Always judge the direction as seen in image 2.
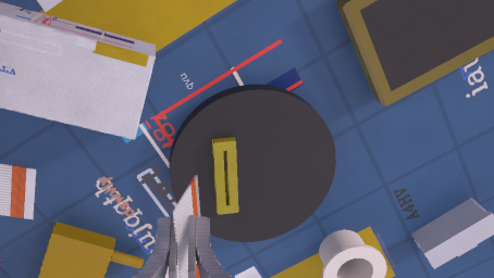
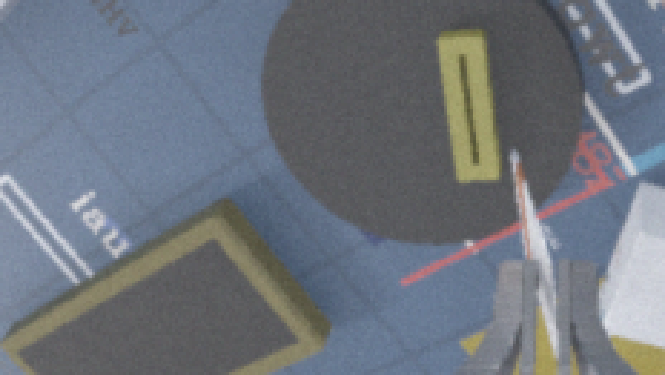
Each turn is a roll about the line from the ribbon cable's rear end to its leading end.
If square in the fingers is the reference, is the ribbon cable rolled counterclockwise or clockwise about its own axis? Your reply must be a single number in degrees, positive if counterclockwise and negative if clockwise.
4

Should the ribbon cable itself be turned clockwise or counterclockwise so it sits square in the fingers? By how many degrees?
Clockwise, 4°
